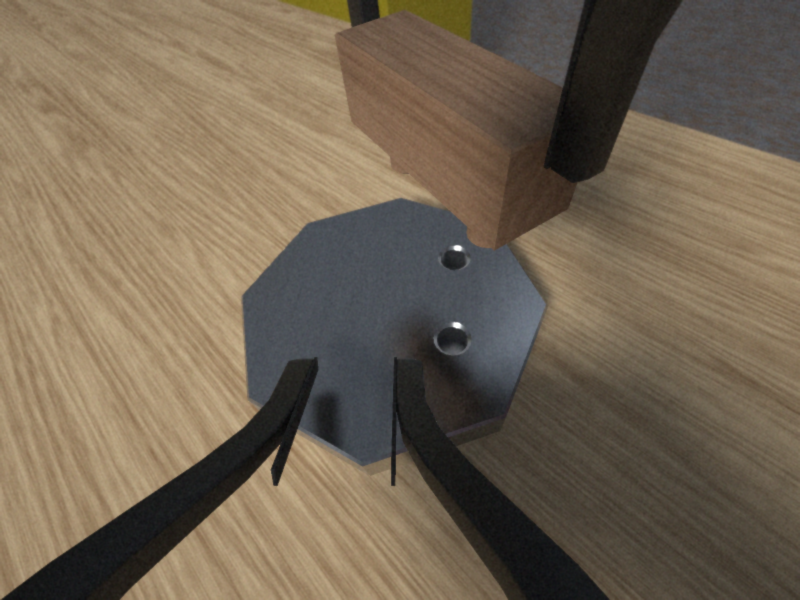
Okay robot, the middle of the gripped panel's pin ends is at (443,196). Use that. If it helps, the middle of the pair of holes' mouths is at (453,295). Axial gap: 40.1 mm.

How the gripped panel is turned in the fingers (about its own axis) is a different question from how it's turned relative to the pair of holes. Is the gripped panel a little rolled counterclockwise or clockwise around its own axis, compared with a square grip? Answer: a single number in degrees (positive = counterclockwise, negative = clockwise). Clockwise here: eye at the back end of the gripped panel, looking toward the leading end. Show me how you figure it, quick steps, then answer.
Across its leading end, its midline runs from (429,203) to (457,189)
Square in the fingers, that would run from (429,203) to (457,189)
So it's rolled about 0°
So: 0
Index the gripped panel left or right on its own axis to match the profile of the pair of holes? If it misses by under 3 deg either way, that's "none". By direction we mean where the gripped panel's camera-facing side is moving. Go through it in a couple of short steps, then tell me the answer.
Across its leading end, its midline runs from (429,203) to (457,189)
Matched to the pair of holes, that would run from (425,196) to (461,196)
So it's rolled about 38° right
So: Left
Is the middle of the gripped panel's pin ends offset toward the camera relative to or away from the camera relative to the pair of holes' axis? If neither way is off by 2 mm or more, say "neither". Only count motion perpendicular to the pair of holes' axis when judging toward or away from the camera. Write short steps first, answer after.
Leading end at (443,196), pair of holes at (453,295)
Gap along the axis ≈ 40.1 mm
Pushed straight in, it lands at (443,293)
Its miss has a component of 1.2 px away from the camera
Scale that way ≈ 2.46 px/mm
Offset = 1.2 / 2.46 = 0.5 mm
So: neither
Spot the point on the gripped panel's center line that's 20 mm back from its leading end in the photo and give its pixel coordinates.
(444,117)
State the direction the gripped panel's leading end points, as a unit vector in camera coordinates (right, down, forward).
[0.08, 0.58, 0.81]
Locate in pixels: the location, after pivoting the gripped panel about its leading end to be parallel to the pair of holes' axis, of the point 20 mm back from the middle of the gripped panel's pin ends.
(444,117)
